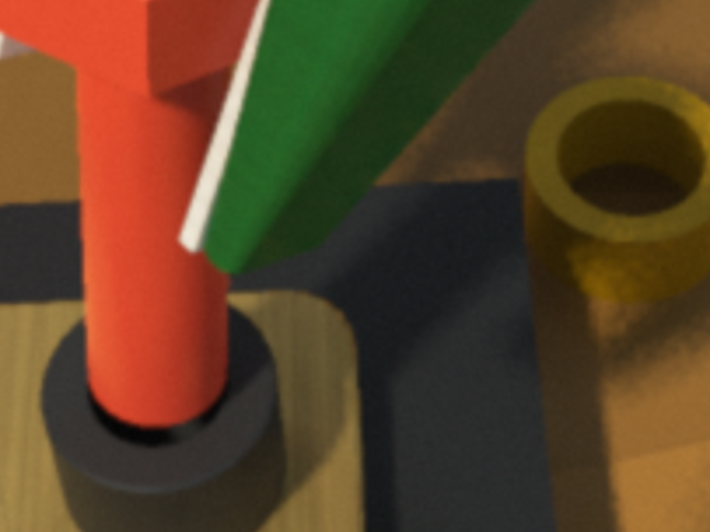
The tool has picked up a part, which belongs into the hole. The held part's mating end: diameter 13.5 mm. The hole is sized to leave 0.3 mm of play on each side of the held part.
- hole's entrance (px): (158,384)
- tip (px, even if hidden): (157,379)
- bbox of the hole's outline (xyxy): [87, 324, 228, 447]
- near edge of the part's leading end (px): (165,421)
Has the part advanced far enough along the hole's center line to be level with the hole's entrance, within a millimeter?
yes
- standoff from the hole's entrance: 0.0008 m
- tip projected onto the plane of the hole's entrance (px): (158,384)
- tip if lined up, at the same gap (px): (157,380)
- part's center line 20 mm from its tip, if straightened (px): (135,261)
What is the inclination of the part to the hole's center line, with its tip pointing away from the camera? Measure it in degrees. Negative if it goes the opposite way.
-3.6
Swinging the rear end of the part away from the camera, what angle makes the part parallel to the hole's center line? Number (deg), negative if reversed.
-3.6
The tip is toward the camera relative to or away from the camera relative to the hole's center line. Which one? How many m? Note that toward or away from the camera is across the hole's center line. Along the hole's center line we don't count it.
0.0000 m
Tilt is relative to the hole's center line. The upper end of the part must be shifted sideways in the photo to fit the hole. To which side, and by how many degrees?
Left, 6.3°
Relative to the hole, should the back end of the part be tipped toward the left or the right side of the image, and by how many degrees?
Toward the left side, 6.3 degrees
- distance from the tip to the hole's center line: 0.0000 m
